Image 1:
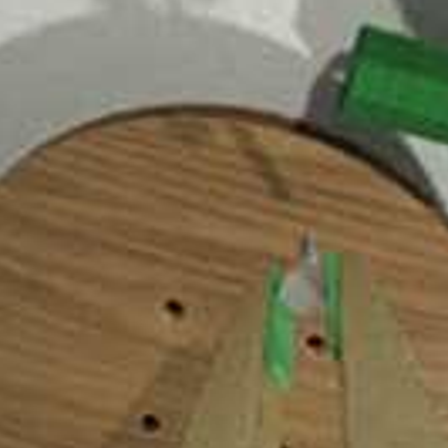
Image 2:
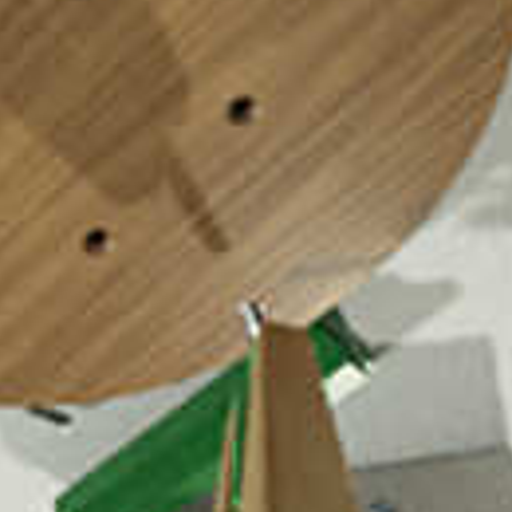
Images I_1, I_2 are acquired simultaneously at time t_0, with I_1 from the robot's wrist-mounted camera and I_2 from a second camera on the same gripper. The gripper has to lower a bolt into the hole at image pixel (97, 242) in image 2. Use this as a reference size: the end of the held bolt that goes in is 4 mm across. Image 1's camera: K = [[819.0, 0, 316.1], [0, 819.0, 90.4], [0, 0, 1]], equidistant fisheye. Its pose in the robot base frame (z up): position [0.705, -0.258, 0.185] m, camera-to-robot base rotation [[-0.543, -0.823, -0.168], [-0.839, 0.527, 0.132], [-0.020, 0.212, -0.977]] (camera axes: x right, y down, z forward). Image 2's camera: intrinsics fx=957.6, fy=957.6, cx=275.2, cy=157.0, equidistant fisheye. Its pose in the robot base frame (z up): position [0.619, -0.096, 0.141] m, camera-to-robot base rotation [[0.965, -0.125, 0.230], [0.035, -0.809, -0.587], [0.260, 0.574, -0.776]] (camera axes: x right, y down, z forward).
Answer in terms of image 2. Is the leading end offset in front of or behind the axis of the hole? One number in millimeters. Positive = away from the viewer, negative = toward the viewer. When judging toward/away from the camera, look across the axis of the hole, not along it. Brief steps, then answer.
Image 2: leading end at x=249, y=309, hole at x=97, y=242
Image 1: leading end at x=308, y=243, hole at x=314, y=345
Let g be the gap along the axis, d the offset away from image 2's camera, and s the offset to the right in image 2
s ≈ 22.4 mm
In image 2 it looks 16.7 mm out along the axis: 0.65 g + 0.75 d - 0.08 s = 16.7
In image 1 it looks -21.6 mm out along the axis: 0.5 g - 0.6 d - 0.62 s = -21.6
Solving: g = 6.9 mm, d = 18.6 mm
Answer: +18.6
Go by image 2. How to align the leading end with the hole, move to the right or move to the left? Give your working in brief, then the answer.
Leading end at x=249, y=309, hole at x=97, y=242
Gap along the axis ≈ 6.9 mm
Pushed straight in, it lands at x=240, y=283
Its miss has a component of 126.6 px to the right
Scale that way ≈ 5.66 px/mm
Offset = 126.6 / 5.66 = 22.4 mm
Answer: left
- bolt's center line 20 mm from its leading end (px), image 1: x=305, y=284
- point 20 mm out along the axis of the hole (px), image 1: x=312, y=391
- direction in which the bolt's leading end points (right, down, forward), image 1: [0.02, -0.21, 0.98]
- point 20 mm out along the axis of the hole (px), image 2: x=113, y=325
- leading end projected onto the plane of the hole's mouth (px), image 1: x=309, y=231
